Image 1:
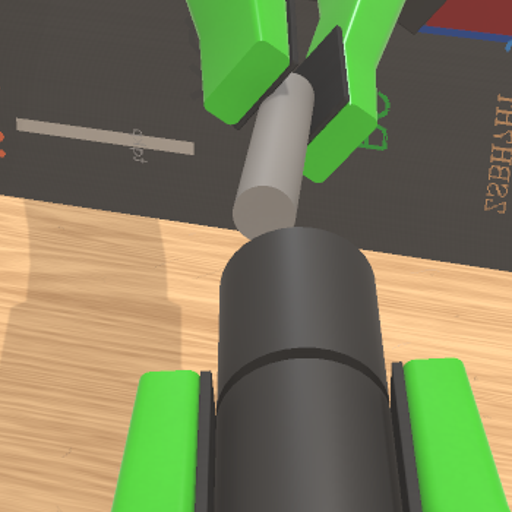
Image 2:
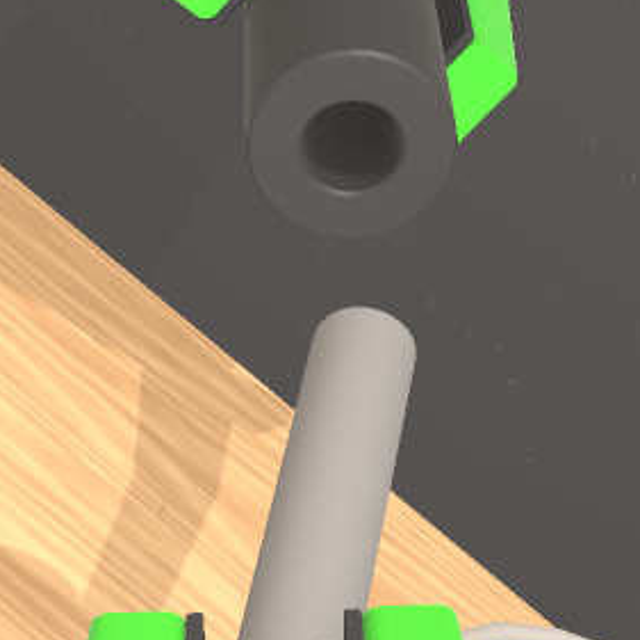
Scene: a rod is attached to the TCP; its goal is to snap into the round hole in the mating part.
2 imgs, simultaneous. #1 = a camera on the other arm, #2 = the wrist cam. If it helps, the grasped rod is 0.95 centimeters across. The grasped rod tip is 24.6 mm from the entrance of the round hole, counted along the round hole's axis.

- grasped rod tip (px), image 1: [264, 214]
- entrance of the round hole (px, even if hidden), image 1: [297, 288]
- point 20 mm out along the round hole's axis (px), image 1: [293, 203]
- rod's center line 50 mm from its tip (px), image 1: [287, 101]
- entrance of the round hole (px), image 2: [351, 148]
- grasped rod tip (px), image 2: [364, 348]
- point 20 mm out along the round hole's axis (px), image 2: [361, 258]
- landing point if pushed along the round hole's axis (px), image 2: [352, 208]
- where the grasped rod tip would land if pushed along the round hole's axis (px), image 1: [265, 319]

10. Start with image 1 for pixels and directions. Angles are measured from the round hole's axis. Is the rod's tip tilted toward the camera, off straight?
Yes.

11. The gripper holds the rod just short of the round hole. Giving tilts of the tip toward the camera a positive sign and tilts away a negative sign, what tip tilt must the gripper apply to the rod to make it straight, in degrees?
-11°

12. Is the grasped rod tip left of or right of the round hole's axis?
left

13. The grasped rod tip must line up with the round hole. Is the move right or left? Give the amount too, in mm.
right, 4 mm

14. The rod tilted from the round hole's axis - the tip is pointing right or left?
left

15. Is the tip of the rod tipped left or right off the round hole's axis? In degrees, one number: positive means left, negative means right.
5

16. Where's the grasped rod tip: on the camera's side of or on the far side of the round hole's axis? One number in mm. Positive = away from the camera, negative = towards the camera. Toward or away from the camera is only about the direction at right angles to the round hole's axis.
5

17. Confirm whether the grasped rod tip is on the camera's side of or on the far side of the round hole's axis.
far side
